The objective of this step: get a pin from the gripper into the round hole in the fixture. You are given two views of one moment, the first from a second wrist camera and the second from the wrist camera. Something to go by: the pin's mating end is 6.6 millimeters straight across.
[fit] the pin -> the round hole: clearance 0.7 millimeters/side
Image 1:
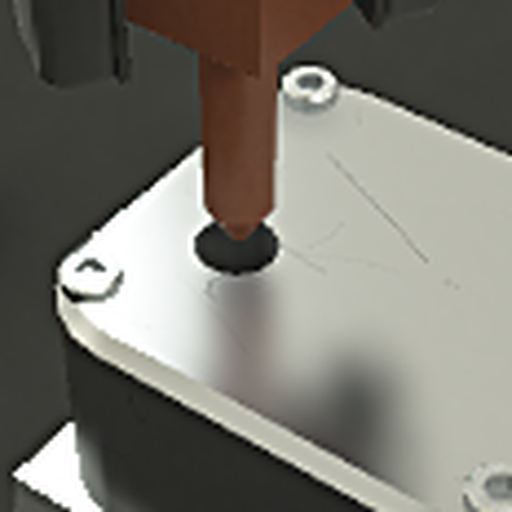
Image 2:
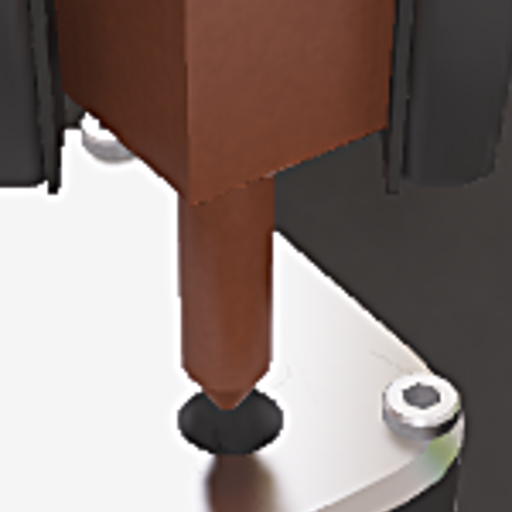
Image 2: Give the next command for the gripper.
It's lined up and straight, so slide it straight in.
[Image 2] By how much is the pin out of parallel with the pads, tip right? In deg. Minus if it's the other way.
0
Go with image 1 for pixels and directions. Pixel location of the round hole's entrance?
[236, 245]
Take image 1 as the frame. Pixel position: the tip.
[239, 234]
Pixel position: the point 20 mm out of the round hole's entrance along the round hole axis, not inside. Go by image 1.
[235, 60]
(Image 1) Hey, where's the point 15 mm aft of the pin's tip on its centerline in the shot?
[238, 98]
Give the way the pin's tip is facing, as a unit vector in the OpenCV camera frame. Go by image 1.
[-0.01, 0.64, 0.76]
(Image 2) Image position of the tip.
[226, 402]
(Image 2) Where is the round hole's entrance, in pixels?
[230, 419]
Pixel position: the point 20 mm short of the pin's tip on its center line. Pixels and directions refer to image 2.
[224, 167]
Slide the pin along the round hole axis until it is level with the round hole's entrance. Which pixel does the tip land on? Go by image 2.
[226, 417]
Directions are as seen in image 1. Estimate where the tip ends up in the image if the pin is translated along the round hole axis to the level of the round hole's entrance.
[239, 246]
